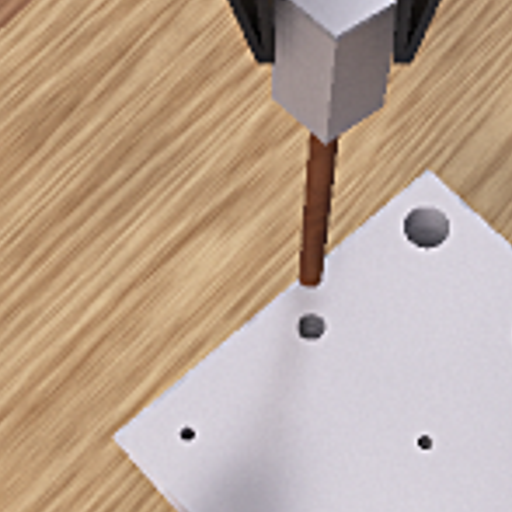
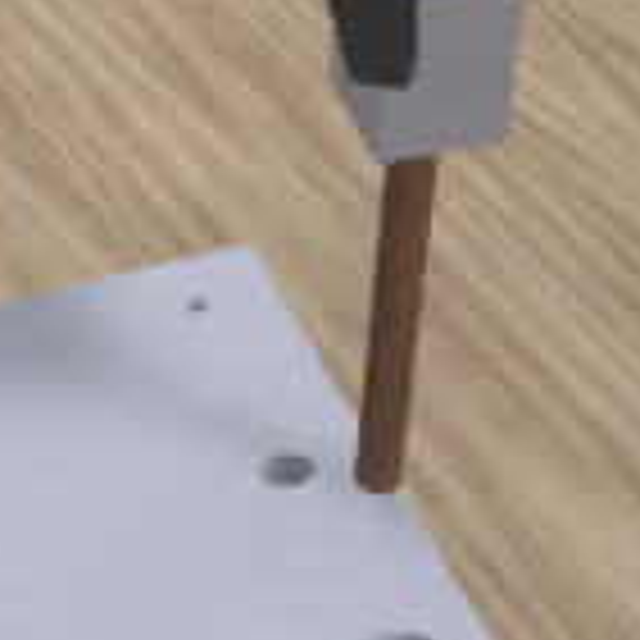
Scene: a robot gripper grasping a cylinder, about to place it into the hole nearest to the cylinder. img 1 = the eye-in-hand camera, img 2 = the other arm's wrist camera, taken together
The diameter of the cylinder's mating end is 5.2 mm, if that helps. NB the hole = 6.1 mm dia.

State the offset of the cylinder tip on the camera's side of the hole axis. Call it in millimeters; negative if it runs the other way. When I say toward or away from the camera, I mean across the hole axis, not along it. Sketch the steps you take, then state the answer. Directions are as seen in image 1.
Image 1: tip at (310, 277), hole at (311, 327)
Image 2: tip at (377, 477), hole at (286, 470)
Let g be the gap along the axis, d the offset away from image 1's camera, and s the offset to the right in image 1
s ≈ 0.4 mm
In image 1 it looks 10.6 mm out along the axis: 0.36 g + 0.93 d = 10.6
In image 2 it looks -1.6 mm out along the axis: 0.8 g - 0.25 d - 0.55 s = -1.6
Solving: g = 1.6 mm, d = 10.8 mm
Final answer: -10.8
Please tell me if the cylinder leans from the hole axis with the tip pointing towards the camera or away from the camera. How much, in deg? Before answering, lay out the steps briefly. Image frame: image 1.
Tip at (310, 277)
50 mm back along its center line: (327, 105)
If it were straight, that would be at (302, 151)
The difference has a component of 48.8 px away from the camera
At about 5.27 px/mm, that's 48.8 / 5.27 = 9.3 mm
Its rear end leans asin(9.3 / 50) = 11° that way, so its tip points towards the camera
Final answer: Towards, 11 degrees
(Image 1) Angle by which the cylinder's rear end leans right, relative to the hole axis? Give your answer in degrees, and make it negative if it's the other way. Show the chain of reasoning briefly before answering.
Tip at (310, 277)
50 mm back along its center line: (327, 105)
If it were straight, that would be at (302, 151)
The difference has a component of 28.0 px right
At about 6.05 px/mm, that's 28.0 / 6.05 = 4.6 mm
Its rear end leans asin(4.6 / 50) = 5° that way, so its tip points left
Final answer: 5
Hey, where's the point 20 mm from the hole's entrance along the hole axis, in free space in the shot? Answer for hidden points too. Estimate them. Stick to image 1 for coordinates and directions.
(308, 289)
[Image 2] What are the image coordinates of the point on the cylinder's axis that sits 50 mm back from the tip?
(416, 115)
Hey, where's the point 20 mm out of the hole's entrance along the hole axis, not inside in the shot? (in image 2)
(270, 318)
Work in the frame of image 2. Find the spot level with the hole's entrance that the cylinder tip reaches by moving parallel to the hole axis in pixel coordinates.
(378, 489)
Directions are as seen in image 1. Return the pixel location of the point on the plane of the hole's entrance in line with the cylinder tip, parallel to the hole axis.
(310, 280)
